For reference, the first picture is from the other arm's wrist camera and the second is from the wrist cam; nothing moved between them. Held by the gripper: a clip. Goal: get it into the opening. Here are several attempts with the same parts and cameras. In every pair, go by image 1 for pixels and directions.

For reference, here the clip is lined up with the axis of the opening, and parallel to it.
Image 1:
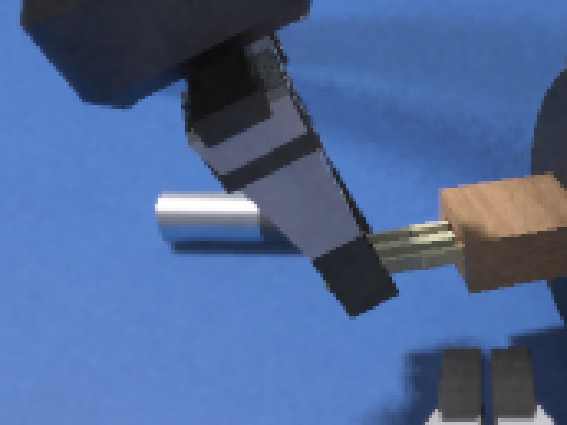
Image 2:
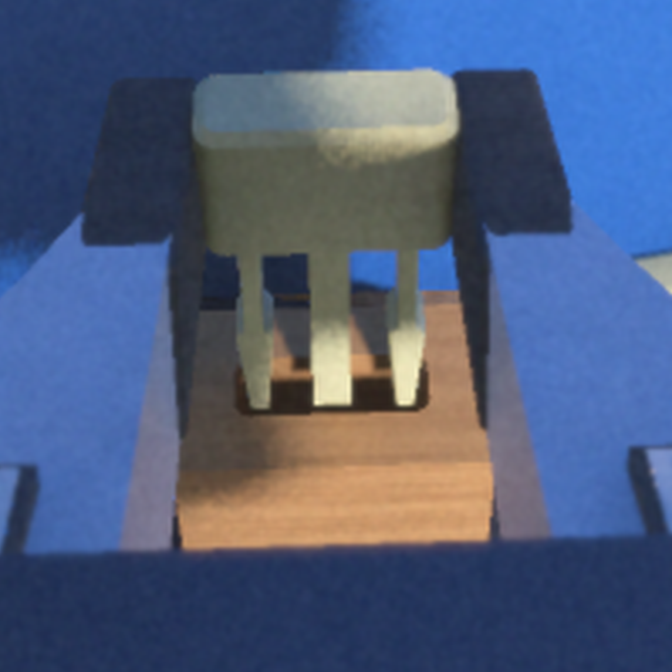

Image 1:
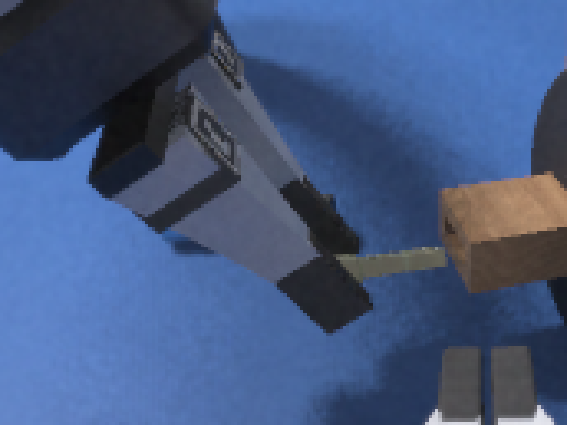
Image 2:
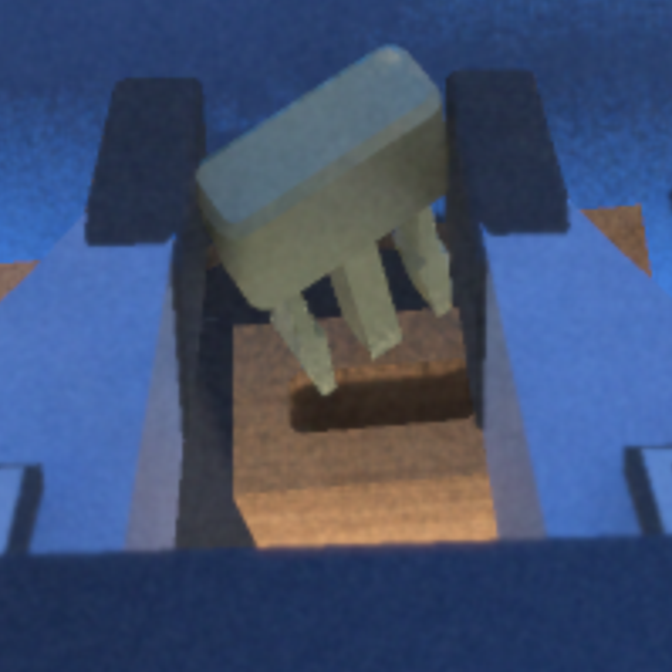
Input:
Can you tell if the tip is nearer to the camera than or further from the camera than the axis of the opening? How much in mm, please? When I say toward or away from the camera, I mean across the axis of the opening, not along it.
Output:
3 mm further

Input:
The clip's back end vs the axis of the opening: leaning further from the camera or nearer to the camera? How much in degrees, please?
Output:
2.3 degrees nearer

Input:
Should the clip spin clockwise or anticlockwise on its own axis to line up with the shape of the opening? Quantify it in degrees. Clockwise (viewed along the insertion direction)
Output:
30.9 degrees clockwise

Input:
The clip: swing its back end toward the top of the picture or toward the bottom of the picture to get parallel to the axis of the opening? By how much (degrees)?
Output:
1.7 degrees down

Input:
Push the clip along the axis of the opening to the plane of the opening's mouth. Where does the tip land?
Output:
(454, 253)

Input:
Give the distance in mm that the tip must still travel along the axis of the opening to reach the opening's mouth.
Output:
6 mm

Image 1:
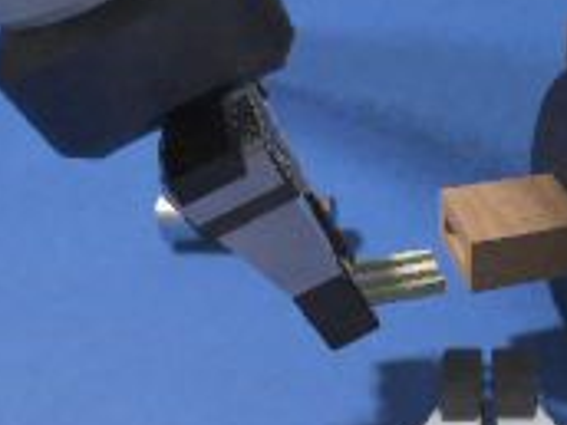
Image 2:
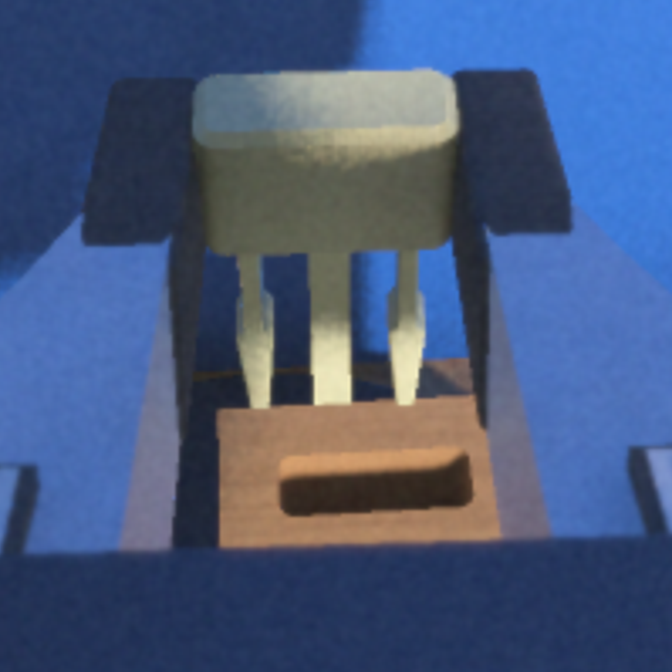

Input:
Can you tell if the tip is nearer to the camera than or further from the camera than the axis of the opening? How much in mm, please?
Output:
1 mm further

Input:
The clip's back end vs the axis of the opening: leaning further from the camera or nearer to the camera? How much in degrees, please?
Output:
0.0 degrees

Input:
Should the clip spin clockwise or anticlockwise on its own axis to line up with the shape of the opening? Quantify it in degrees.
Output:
1.7 degrees anticlockwise

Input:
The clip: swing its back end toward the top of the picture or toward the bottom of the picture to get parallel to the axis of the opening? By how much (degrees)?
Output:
0.0 degrees

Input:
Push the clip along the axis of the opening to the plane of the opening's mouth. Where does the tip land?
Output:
(458, 266)

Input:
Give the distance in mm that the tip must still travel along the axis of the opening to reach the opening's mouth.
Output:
7 mm
